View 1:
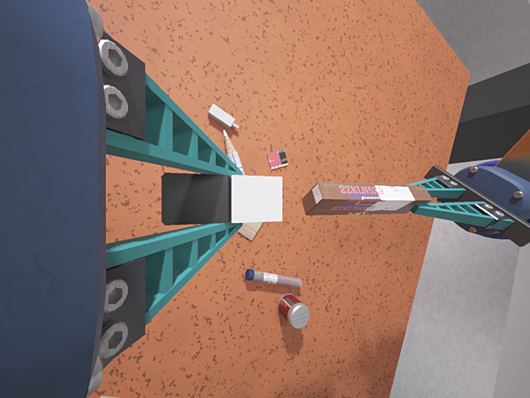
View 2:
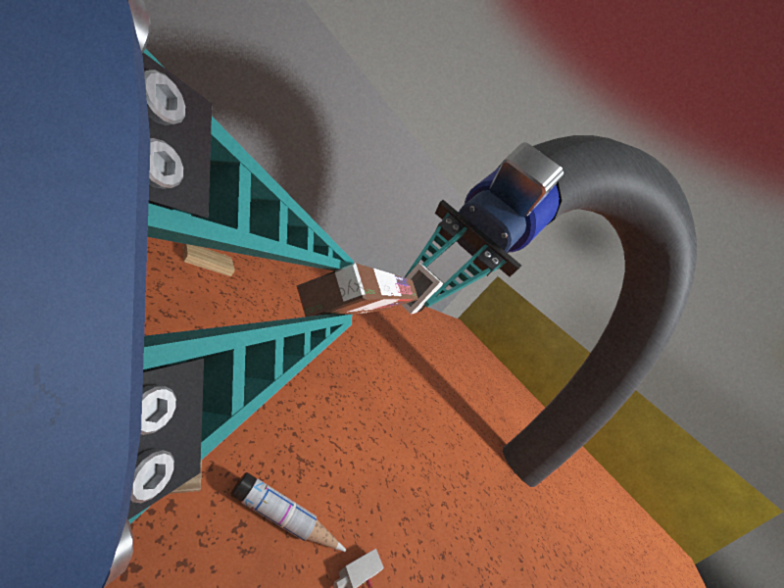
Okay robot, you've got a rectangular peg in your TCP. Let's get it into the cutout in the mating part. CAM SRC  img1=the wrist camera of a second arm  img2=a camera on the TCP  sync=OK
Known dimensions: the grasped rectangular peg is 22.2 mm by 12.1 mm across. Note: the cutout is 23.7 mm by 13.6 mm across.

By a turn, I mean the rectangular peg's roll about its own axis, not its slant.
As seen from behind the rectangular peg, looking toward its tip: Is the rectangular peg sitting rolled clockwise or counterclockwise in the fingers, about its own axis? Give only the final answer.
counterclockwise
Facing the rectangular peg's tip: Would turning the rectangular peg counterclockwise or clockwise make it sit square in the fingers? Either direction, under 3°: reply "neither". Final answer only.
counterclockwise
